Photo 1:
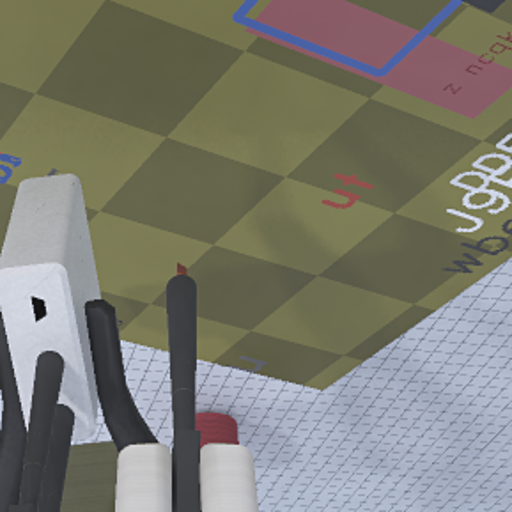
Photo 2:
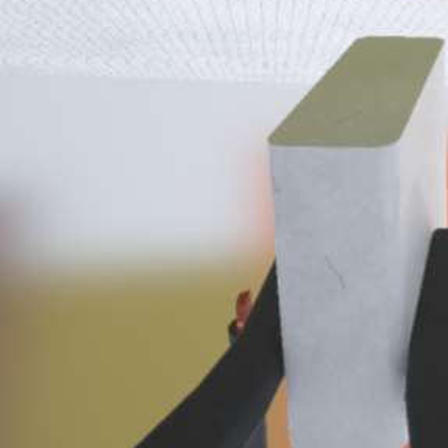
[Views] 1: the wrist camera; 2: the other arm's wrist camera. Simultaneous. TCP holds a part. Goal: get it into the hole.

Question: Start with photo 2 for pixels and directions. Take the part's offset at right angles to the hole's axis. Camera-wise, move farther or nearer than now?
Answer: Nearer
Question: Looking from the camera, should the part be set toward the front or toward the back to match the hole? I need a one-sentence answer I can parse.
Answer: It should be set toward the front.
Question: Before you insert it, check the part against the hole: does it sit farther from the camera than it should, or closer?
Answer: Farther
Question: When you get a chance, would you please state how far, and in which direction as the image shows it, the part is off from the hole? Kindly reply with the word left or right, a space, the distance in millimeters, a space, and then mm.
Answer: left 23 mm
